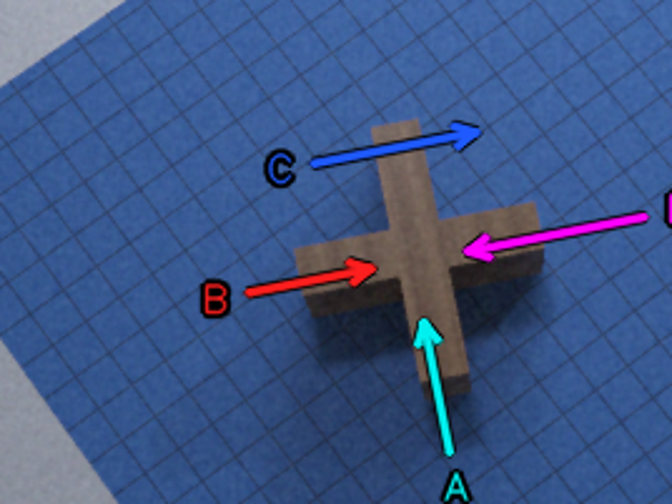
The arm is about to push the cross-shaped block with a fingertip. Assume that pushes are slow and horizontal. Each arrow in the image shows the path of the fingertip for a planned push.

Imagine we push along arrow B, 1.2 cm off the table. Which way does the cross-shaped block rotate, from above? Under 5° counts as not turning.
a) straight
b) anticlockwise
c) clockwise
a
